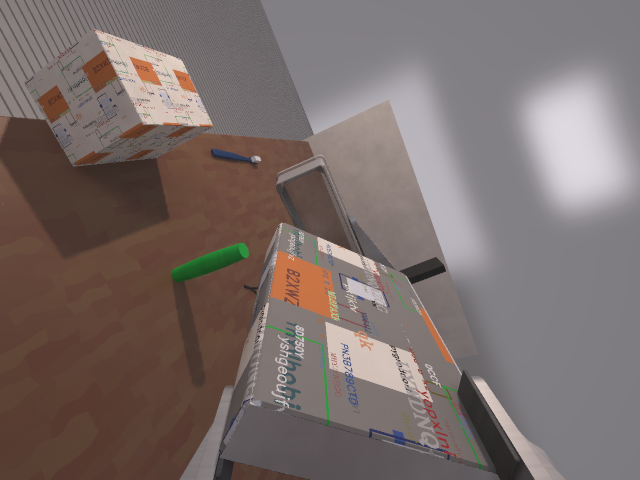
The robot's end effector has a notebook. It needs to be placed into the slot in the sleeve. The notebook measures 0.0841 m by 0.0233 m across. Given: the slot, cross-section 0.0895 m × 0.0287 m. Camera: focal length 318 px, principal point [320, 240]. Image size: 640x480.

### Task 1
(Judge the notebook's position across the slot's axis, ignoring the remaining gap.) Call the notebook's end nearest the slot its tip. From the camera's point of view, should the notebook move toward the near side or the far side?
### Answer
Toward the near side.

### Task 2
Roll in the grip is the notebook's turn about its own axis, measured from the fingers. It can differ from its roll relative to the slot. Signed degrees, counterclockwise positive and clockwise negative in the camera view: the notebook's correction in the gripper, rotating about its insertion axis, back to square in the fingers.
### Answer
26°

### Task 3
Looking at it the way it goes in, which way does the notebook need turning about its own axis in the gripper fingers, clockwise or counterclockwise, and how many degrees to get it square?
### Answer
26° counterclockwise

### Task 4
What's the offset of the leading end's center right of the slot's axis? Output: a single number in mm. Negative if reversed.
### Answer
2.8

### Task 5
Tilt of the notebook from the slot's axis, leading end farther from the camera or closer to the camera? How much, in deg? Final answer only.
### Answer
0°

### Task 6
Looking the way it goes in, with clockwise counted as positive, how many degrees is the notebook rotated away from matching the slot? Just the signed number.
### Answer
-41
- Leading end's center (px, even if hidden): [337, 264]
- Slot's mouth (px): [328, 239]
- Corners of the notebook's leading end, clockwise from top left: [280, 221], [406, 275], [387, 302], [265, 253]
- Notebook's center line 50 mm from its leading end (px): [348, 318]
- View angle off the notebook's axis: 30°
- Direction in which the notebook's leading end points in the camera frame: [-0.05, -0.41, 0.91]
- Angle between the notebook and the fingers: 0°
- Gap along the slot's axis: 23.5 mm
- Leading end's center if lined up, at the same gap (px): [331, 255]
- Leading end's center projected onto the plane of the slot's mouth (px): [334, 247]
